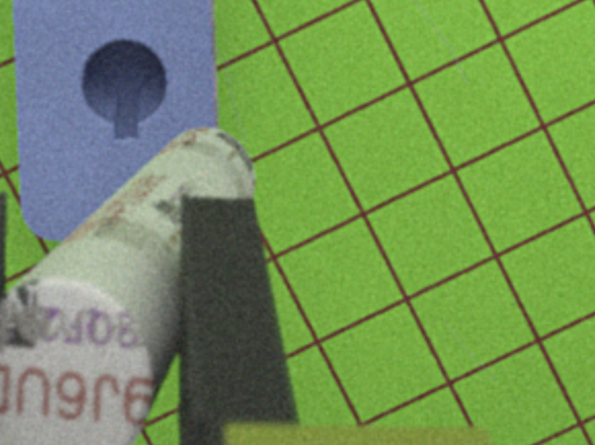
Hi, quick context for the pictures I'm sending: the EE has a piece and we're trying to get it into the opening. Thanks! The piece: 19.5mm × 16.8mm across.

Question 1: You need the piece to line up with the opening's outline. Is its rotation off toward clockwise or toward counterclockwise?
It's off toward clockwise.
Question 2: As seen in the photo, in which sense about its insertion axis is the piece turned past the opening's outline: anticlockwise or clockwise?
clockwise
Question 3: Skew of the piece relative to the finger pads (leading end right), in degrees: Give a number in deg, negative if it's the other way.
+9.7
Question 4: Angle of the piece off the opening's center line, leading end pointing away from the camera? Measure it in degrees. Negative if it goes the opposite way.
+10.9
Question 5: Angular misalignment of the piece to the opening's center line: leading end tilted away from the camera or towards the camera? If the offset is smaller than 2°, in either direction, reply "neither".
away
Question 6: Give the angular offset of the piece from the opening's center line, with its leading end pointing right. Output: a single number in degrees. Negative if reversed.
+9.5
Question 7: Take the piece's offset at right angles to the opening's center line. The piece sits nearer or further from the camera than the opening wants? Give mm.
Further, 5.7 mm.
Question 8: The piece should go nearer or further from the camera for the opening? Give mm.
Nearer, 5.7 mm.
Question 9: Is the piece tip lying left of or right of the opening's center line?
right
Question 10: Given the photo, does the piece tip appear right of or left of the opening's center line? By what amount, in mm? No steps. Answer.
14.9 mm right
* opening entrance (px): x=124, y=83
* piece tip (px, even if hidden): x=206, y=178
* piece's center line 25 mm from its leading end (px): x=184, y=207
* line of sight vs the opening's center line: 16.4°
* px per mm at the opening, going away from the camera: 5.0
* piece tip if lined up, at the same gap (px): x=118, y=145
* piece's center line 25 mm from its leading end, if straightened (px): x=212, y=240
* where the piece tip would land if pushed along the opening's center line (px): x=199, y=111
